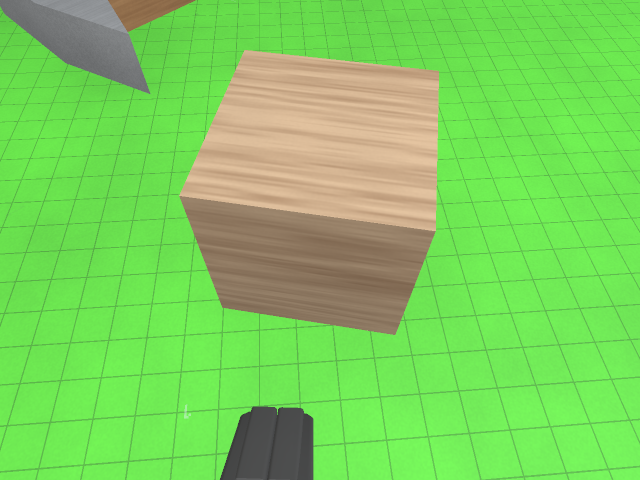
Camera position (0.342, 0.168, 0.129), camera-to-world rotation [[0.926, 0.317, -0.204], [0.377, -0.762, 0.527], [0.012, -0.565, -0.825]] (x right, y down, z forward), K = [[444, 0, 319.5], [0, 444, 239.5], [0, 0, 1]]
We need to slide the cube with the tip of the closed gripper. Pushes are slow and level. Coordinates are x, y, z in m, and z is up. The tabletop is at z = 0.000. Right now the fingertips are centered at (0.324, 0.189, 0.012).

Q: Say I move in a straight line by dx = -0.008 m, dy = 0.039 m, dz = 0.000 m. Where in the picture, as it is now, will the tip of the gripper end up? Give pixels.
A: (308, 280)

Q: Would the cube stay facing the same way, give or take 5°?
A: Yes
